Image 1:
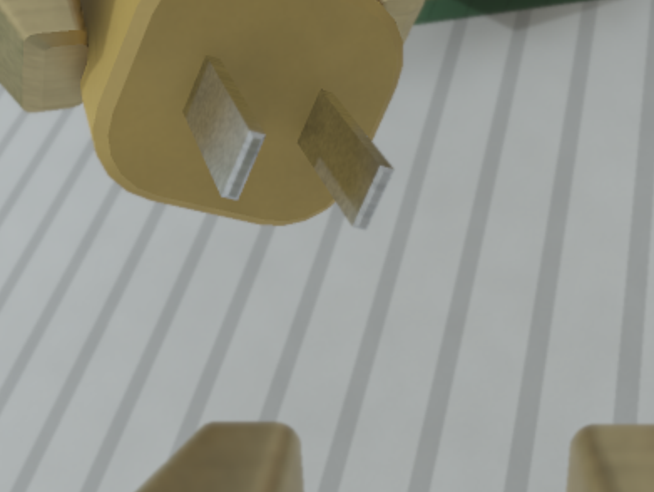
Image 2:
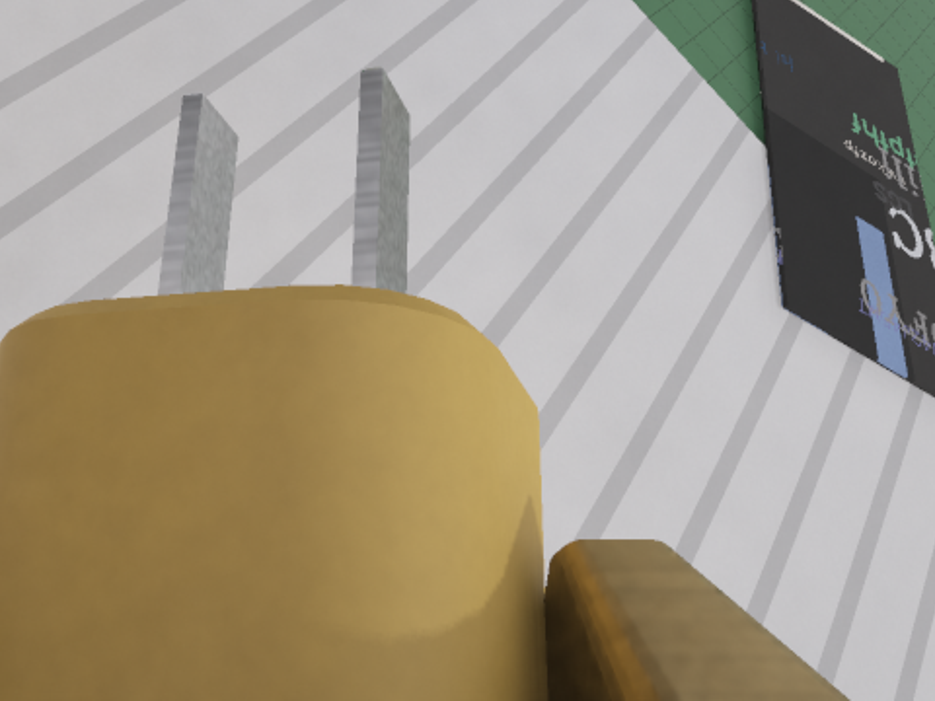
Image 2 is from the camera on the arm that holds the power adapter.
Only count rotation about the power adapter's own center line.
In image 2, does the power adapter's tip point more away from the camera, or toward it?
away
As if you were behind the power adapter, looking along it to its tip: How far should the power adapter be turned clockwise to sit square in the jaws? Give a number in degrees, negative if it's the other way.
23
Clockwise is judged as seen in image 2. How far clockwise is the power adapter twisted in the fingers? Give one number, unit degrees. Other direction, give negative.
-23
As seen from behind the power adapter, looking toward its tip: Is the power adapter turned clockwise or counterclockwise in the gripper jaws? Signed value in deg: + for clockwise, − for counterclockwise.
-23
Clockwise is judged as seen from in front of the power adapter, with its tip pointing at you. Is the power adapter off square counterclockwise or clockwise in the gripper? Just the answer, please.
clockwise
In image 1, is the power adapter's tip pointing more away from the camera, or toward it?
toward
